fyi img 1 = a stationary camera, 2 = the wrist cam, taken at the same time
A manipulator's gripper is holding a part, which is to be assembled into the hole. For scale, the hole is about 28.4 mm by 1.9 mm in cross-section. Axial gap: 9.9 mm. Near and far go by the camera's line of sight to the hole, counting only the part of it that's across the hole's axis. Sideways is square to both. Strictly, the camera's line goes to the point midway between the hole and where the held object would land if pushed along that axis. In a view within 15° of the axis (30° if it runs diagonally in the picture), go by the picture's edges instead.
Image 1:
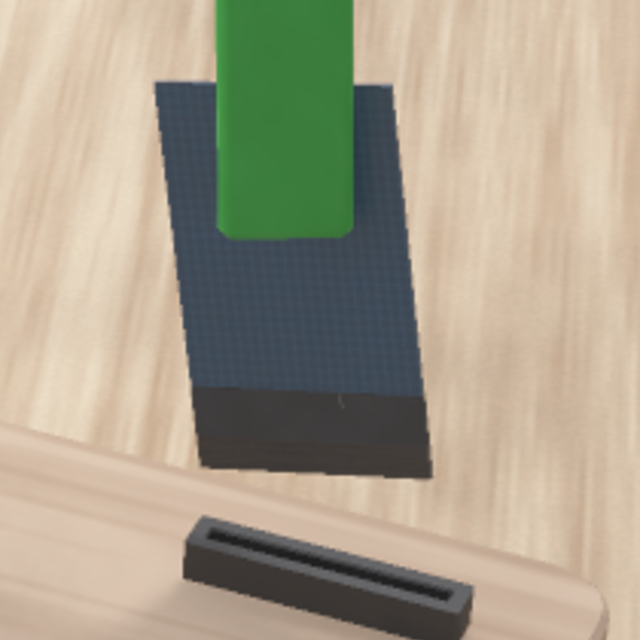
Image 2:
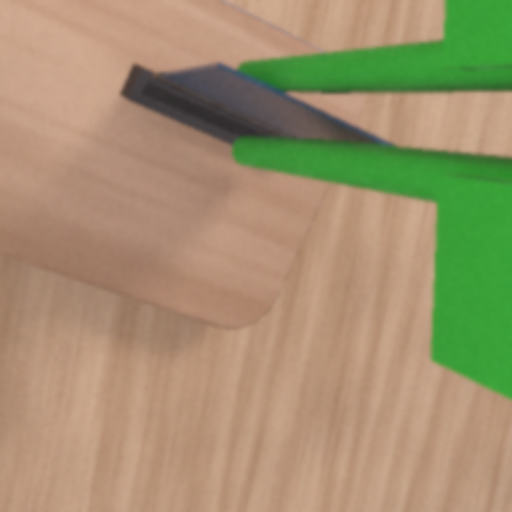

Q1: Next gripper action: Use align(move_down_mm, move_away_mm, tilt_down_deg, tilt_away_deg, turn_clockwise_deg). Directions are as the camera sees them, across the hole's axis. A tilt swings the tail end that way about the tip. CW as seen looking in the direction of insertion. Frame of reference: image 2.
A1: align(2.3, 3.4, 6, 13, -1)

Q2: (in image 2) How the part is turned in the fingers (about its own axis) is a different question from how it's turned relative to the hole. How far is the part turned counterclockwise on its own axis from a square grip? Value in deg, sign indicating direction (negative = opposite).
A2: -22
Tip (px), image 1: [315, 472]
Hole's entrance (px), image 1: [328, 563]
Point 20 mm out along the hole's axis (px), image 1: [342, 414]
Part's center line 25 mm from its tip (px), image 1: [292, 263]
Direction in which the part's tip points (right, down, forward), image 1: [0.12, 0.92, 0.38]
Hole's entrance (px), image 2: [216, 119]
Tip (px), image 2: [229, 111]
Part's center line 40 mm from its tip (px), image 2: [309, 114]
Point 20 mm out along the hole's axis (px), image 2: [266, 147]
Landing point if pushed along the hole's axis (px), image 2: [207, 99]
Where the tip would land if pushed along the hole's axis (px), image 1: [309, 545]

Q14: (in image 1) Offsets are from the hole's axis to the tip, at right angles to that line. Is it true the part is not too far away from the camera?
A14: No

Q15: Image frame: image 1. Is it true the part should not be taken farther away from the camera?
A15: Yes
